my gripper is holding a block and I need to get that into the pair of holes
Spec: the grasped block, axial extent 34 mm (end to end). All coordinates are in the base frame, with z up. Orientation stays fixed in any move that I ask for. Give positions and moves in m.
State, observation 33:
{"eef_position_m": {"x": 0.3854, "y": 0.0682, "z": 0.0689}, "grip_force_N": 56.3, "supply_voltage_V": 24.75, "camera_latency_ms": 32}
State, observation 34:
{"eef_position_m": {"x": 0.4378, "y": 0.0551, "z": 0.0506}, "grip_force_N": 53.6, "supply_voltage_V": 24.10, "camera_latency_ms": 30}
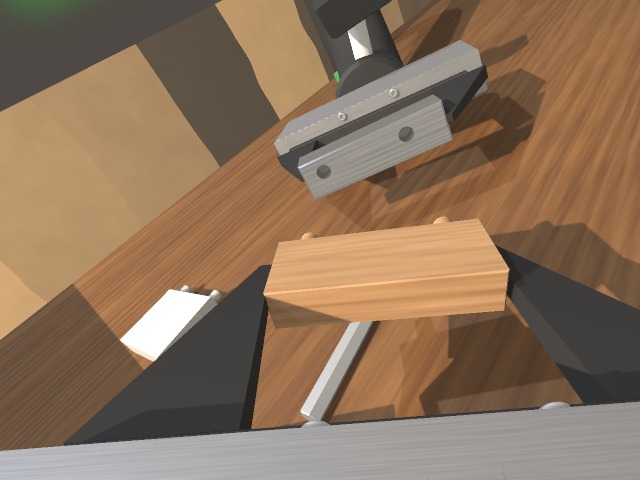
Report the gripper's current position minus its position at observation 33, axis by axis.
{"x": 0.0524, "y": -0.0131, "z": -0.0183}
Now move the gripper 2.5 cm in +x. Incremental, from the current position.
{"x": 0.0250, "y": 0.0000, "z": 0.0000}
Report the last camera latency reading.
30 ms
